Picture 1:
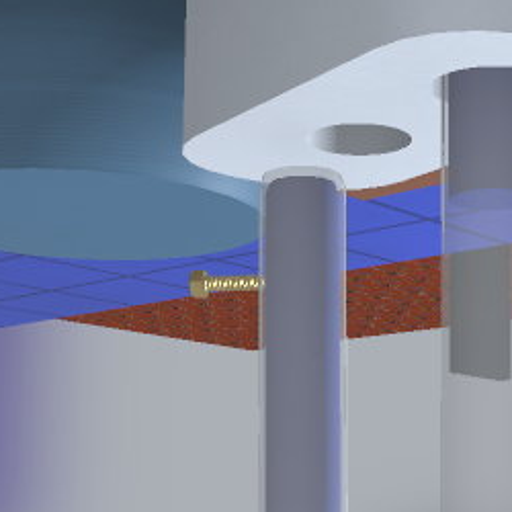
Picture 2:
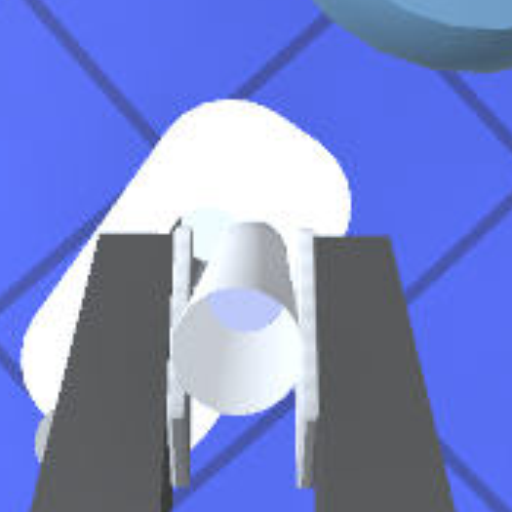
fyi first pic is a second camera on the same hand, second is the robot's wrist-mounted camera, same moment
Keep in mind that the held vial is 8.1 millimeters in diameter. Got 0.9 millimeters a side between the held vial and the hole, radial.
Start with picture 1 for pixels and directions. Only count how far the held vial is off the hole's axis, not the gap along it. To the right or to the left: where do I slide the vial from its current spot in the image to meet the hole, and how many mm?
To the right, 5.3 mm
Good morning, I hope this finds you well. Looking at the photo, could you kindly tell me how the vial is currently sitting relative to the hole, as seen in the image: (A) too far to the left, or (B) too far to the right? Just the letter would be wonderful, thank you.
A
